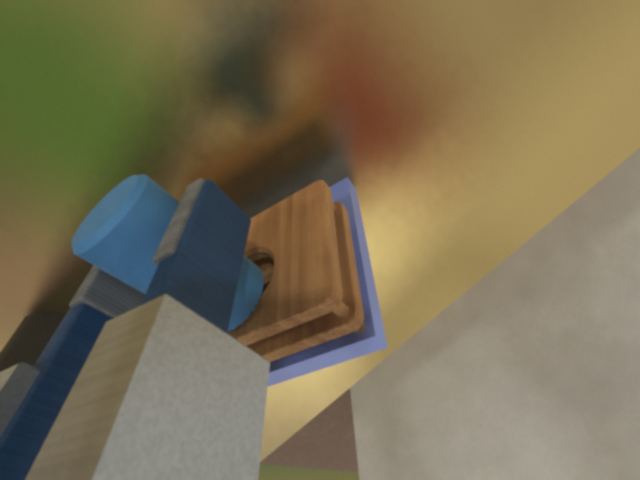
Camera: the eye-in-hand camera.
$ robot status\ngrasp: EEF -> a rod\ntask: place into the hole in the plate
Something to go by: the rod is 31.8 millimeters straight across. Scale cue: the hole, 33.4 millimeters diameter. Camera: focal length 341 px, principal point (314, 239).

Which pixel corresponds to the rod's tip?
(236, 299)
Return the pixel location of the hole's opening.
(241, 280)
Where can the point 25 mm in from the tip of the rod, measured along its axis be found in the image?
(190, 267)
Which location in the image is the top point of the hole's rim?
(264, 250)
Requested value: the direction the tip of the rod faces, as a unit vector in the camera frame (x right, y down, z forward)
[0.55, 0.58, 0.61]
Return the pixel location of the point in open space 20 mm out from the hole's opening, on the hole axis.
(208, 255)
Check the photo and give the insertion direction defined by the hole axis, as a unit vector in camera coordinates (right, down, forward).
[0.55, 0.59, 0.59]
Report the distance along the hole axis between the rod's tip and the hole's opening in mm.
1.5 mm
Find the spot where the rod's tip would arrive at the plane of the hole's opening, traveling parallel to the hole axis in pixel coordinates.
(239, 301)
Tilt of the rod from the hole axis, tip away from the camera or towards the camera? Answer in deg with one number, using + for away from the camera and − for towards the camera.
1
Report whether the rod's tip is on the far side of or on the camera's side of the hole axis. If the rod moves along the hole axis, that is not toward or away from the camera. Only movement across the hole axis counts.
Camera's side
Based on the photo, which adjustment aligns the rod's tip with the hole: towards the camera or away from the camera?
Away
